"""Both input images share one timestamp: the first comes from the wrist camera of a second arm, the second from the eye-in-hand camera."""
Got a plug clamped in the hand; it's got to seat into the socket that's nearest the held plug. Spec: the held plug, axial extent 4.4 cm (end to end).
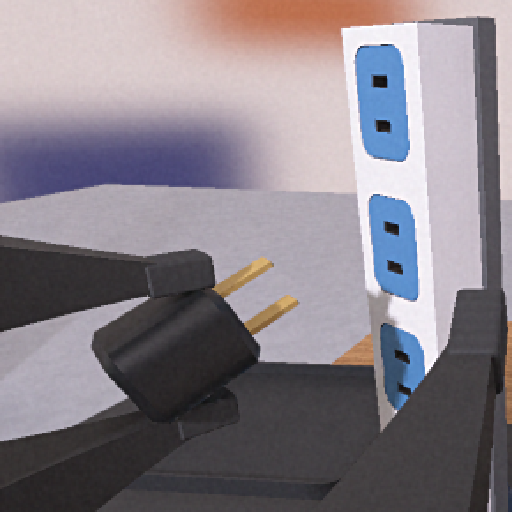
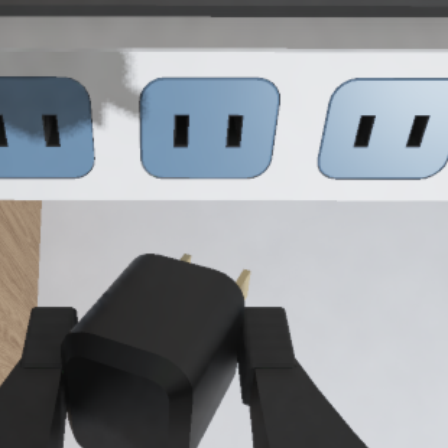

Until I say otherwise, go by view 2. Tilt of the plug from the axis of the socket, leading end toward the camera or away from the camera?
away

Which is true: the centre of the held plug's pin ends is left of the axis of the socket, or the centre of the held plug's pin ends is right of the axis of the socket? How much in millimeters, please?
1.4 mm left

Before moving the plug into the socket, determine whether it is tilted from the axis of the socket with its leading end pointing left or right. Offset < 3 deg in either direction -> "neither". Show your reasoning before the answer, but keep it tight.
Leading end at [216, 273]
30 mm back along its center line: [155, 364]
If it were straight, that would be at [227, 386]
The difference has a component of 69.4 px left
At about 5.83 px/mm, that's 69.4 / 5.83 = 11.9 mm
Its rear end leans asin(11.9 / 30) = 23° that way, so its leading end points right
Answer: right

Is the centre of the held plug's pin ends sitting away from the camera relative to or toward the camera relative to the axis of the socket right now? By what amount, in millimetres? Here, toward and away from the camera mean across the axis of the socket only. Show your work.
View 2: leading end at [216, 273], socket at [207, 131]
View 1: leading end at [281, 280], socket at [393, 248]
Let g be the gap along the axis, d the offset away from view 2's camera, and s the offset to the right in view 2
s ≈ -1.4 mm
In view 2 it looks 27.9 mm out along the axis: 0.47 g + 0.88 d + 0.01 s = 27.9
In view 1 it looks 30.1 mm out along the axis: 0.86 g - 0.51 d - 0.06 s = 30.1
Solving: g = 40.8 mm, d = 9.9 mm
Answer: 9.9 mm away
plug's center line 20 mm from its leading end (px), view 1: [213, 324]
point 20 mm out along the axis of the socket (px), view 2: [212, 176]
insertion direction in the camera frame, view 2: [0.00, -0.71, 0.70]
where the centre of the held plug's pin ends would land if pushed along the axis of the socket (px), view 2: [206, 168]
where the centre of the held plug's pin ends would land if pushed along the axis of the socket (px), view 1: [411, 253]
